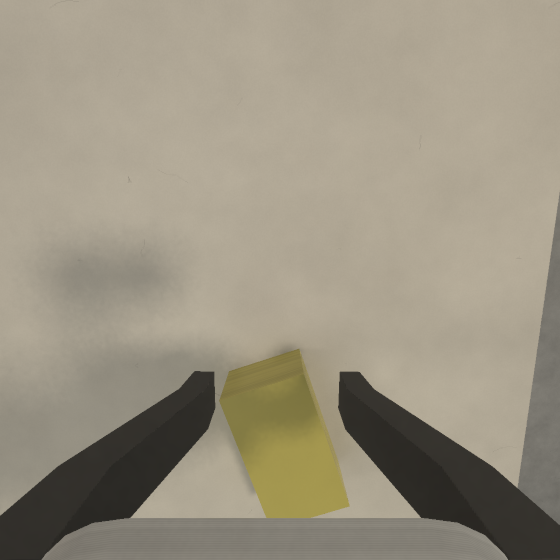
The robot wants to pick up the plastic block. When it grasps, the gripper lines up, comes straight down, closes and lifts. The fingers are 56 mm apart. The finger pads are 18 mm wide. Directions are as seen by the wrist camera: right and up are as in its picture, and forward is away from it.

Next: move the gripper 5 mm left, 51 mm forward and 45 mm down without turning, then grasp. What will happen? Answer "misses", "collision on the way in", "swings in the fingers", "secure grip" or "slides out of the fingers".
collision on the way in

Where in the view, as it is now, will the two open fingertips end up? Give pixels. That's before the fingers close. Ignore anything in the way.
(224, 434) and (315, 434)

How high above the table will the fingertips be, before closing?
17 mm
